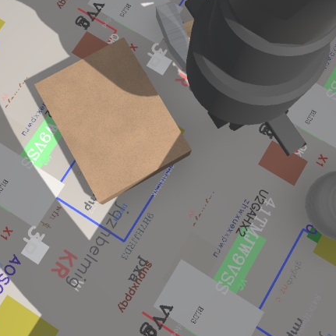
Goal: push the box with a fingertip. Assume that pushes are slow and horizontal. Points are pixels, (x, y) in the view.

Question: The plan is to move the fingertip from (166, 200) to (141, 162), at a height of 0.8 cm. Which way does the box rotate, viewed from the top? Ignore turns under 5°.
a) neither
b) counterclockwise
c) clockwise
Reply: a
